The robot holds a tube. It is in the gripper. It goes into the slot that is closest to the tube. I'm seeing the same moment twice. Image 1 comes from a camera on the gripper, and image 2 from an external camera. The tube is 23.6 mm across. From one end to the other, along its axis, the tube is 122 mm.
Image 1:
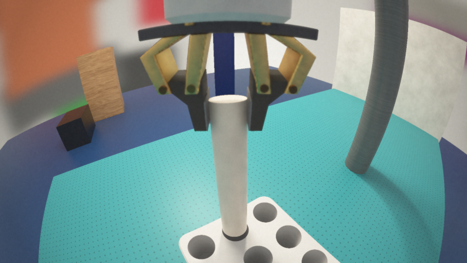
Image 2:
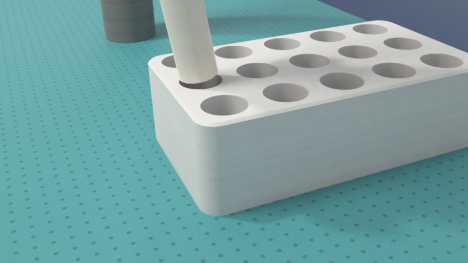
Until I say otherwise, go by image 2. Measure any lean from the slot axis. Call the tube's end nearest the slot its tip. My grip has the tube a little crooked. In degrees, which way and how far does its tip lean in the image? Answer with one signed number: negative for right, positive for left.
-9°
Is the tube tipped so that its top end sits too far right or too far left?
left
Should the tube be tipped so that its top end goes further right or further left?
right
